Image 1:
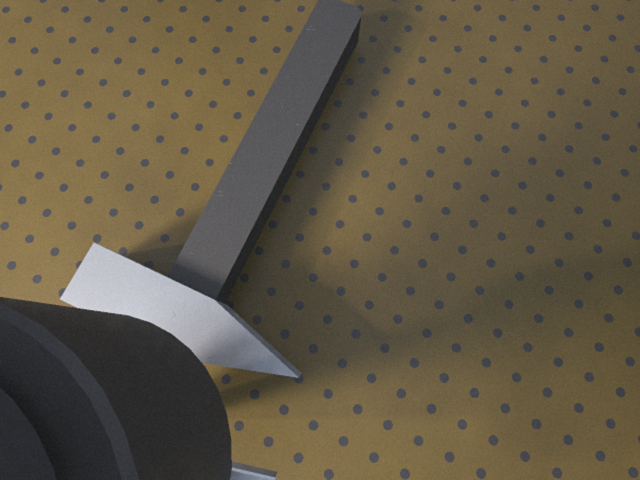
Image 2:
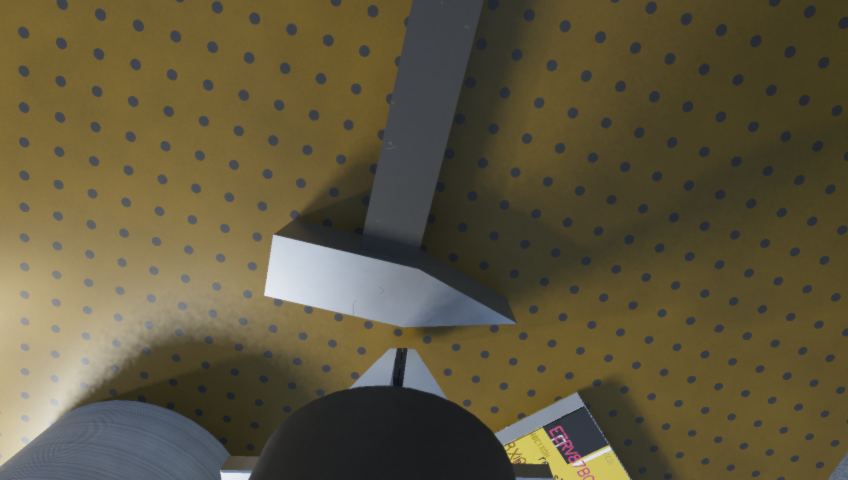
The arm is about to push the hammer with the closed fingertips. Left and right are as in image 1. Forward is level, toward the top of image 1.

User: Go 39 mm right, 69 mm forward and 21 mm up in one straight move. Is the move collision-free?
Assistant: No
